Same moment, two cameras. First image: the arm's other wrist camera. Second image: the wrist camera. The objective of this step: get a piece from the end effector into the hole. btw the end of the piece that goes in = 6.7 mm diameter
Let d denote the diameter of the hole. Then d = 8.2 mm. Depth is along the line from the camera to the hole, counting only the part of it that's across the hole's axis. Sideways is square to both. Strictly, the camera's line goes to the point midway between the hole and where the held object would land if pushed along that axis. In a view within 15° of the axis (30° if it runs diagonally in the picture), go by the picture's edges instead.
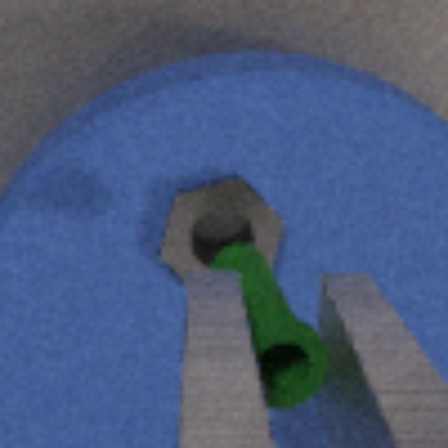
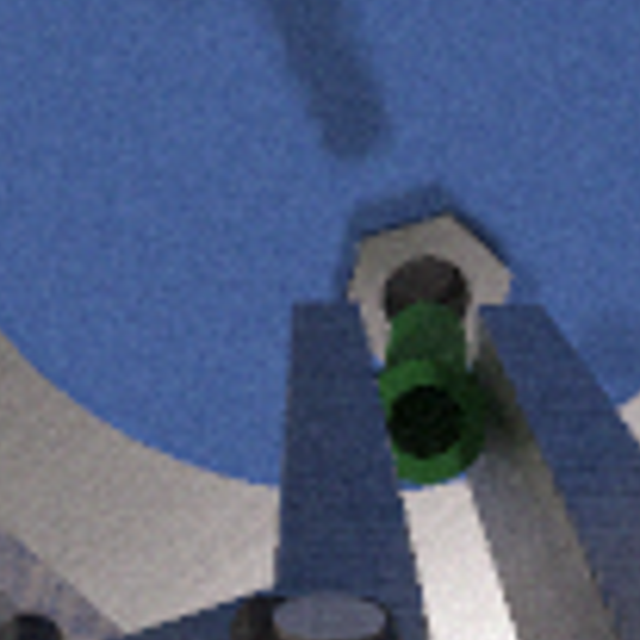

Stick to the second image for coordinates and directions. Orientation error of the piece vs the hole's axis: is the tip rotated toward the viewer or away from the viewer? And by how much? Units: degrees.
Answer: Away, 5°

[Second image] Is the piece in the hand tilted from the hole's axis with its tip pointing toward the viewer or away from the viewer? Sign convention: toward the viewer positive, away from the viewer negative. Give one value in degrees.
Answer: -5

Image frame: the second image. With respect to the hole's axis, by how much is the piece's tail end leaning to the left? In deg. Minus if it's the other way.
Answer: 4

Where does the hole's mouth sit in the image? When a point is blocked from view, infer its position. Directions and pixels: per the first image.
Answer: (222, 239)

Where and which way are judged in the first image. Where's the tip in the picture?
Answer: (238, 270)

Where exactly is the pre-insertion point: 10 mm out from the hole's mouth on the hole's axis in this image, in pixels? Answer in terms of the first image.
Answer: (226, 262)

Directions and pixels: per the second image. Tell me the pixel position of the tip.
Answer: (427, 340)

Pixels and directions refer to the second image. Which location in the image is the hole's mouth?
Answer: (426, 299)

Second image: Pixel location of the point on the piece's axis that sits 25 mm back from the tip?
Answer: (425, 415)

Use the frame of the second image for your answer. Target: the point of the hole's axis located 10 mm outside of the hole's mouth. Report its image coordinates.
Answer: (437, 327)

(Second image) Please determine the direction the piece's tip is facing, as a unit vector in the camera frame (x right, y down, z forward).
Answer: [0.12, -0.16, 0.98]

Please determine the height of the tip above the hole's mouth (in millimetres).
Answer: 13.6 mm

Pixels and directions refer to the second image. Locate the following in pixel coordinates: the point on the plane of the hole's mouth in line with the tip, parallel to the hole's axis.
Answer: (413, 300)

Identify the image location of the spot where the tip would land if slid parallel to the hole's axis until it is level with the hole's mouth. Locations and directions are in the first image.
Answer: (232, 238)

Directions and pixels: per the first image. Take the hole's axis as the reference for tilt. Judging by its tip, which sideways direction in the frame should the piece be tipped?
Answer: Right

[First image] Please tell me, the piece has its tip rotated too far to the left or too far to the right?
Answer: Too far to the left.

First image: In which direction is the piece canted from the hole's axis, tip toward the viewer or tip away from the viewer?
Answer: Toward

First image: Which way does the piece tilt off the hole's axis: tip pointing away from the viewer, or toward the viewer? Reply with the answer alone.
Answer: Toward
